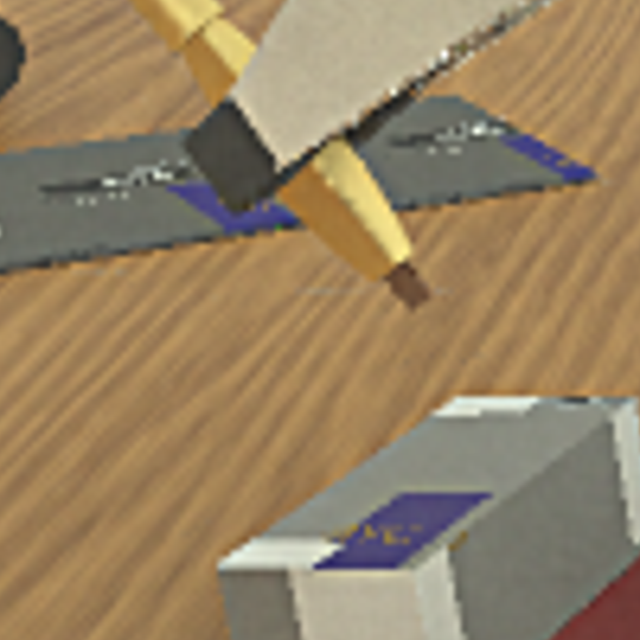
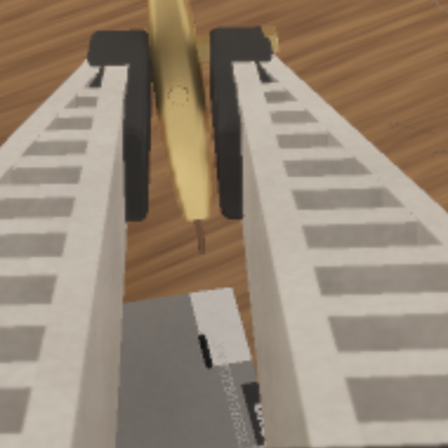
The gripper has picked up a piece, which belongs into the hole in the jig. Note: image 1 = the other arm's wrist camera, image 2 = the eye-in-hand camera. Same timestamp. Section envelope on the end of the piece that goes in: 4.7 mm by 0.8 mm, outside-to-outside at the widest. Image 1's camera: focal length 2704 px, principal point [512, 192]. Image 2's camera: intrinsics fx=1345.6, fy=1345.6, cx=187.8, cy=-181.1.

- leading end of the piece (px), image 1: [423, 303]
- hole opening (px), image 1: [500, 414]
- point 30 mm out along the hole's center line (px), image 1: [452, 144]
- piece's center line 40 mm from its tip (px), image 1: [185, 15]
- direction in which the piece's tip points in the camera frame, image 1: [0.64, 0.77, 0.02]
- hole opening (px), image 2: [205, 351]
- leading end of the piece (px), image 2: [202, 246]
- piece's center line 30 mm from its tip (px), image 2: [170, 22]
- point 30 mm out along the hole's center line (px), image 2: [231, 209]
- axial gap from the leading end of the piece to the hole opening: 1.3 cm
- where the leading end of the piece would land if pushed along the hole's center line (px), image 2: [192, 303]
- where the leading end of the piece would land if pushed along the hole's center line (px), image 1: [443, 415]
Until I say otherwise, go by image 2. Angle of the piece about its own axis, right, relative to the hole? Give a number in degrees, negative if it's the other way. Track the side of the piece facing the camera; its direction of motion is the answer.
-12
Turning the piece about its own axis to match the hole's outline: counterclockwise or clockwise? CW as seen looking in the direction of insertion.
counterclockwise
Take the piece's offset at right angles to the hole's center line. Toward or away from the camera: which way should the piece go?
Toward the camera
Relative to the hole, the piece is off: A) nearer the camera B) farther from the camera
B
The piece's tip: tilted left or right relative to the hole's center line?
right
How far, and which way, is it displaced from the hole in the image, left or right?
3 mm left
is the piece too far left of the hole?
yes
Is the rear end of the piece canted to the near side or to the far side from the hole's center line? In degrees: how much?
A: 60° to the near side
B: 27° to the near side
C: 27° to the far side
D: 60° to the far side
C
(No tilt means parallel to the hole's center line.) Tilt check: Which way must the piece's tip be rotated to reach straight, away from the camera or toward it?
The tip must be rotated 27° away from the camera.
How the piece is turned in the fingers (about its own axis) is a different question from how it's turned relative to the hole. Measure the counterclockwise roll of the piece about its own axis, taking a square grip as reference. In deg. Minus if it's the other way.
-1
